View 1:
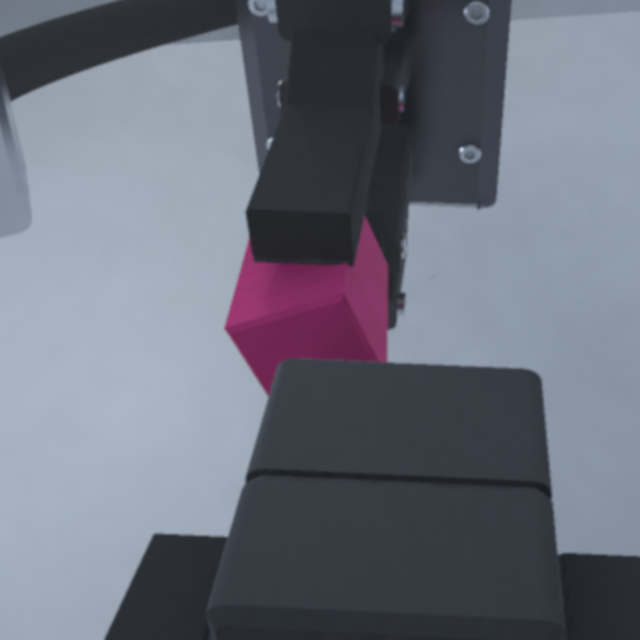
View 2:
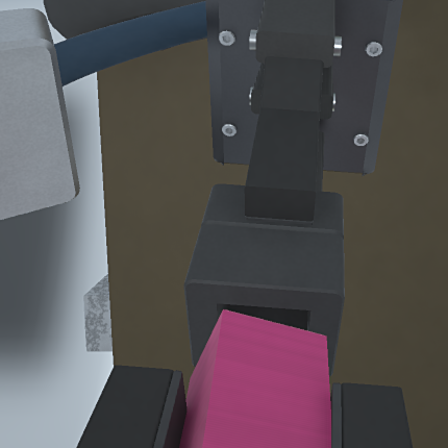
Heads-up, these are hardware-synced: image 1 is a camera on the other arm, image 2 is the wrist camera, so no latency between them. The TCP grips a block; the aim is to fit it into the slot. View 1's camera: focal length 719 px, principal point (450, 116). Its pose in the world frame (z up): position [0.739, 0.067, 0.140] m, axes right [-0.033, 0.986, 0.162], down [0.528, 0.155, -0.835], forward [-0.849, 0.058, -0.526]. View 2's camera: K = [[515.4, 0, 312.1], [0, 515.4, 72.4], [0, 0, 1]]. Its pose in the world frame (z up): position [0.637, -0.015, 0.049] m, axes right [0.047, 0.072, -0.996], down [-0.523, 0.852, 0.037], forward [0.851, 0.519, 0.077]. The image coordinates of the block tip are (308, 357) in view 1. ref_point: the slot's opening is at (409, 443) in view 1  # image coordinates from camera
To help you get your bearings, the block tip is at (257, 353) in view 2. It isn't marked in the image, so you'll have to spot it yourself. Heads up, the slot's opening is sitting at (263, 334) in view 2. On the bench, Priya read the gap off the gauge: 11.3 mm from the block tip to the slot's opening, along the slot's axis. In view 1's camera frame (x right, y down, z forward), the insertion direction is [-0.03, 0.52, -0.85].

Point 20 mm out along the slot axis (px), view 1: (421, 308)
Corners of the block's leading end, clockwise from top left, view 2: (226, 309), (321, 334), (285, 393), (195, 372)
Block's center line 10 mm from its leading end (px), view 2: (252, 425)
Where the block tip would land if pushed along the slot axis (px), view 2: (266, 286)
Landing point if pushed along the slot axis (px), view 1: (287, 439)
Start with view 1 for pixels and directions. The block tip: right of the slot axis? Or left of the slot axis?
Left
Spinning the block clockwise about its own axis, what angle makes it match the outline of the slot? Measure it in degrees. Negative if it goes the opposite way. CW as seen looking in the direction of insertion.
-19
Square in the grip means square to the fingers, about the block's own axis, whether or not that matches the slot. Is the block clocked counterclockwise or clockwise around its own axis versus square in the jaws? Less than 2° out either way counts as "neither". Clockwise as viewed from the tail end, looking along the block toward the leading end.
Clockwise
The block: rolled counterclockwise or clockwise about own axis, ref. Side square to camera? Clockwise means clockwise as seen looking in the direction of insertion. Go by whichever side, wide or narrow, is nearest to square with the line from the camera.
Clockwise
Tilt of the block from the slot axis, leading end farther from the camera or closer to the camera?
Closer
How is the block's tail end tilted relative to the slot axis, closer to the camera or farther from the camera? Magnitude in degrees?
4° farther
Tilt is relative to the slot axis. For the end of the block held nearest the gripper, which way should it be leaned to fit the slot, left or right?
right
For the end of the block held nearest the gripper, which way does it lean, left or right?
left
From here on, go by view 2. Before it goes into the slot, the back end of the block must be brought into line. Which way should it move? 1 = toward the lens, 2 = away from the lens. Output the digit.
2
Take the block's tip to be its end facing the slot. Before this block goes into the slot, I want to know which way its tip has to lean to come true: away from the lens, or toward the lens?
Toward the lens
